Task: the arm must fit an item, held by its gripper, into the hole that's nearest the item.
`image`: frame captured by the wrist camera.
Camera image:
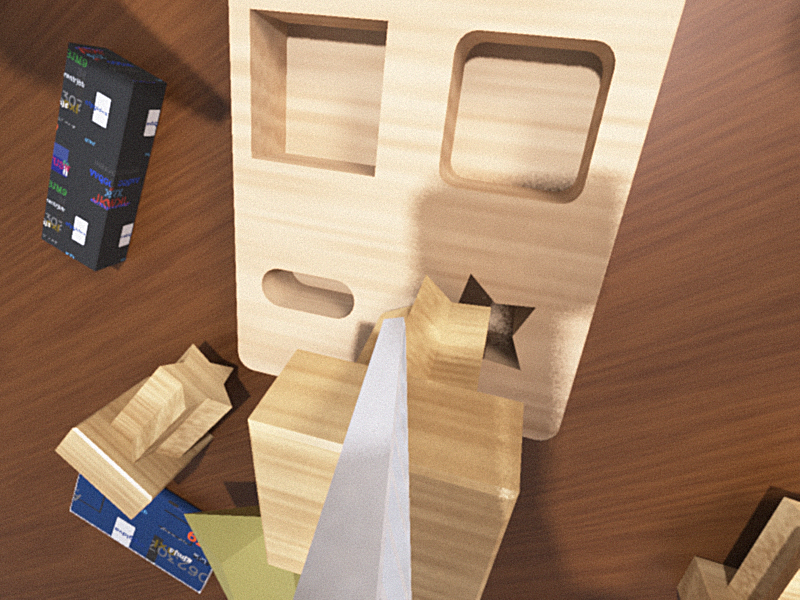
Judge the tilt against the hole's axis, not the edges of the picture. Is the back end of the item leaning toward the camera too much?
No

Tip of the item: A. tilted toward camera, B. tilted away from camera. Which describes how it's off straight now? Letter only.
A

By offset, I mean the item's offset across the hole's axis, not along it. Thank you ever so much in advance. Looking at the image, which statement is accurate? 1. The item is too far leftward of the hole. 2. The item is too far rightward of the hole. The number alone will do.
1

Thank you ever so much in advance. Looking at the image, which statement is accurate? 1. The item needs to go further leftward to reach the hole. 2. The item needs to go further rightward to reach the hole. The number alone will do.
2
